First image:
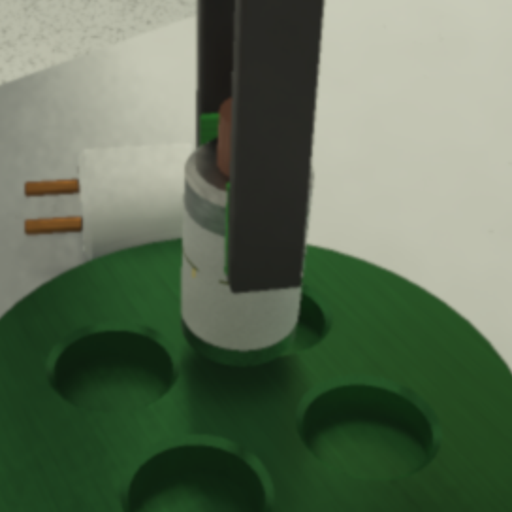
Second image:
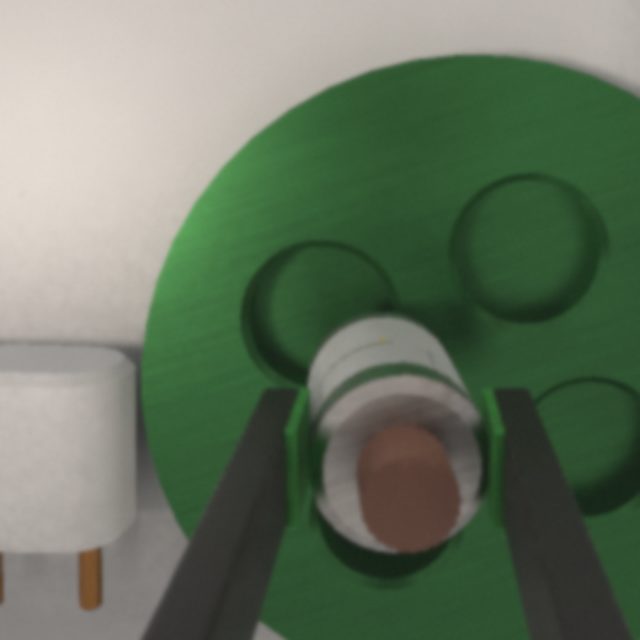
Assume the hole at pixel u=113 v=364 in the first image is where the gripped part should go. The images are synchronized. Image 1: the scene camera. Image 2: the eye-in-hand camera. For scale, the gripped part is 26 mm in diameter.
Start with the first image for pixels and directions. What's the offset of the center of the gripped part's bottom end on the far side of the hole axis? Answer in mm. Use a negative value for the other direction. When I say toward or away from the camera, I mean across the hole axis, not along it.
6
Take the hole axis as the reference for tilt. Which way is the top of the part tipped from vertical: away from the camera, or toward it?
toward
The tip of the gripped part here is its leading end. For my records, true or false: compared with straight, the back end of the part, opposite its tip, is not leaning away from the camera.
True
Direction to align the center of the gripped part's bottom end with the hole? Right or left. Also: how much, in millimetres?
Left, 28 mm
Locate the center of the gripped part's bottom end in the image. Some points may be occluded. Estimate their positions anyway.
(237, 330)
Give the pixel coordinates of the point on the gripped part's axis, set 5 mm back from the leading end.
(239, 314)
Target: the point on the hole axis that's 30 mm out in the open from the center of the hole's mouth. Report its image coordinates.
(108, 257)
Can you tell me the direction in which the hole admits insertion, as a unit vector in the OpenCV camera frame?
[0.01, 0.82, 0.58]
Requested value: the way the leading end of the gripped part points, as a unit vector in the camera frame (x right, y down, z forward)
[0.00, 0.78, 0.63]
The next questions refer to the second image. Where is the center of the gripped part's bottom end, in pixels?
(379, 378)
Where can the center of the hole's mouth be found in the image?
(387, 516)
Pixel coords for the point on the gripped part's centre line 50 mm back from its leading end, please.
(405, 480)
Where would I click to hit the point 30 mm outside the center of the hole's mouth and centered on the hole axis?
(390, 591)
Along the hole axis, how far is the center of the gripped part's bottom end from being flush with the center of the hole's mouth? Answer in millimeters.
5 mm
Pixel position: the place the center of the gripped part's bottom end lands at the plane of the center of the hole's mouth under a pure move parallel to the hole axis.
(379, 371)
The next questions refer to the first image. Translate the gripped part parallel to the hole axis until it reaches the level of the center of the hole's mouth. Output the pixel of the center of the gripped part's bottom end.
(237, 347)
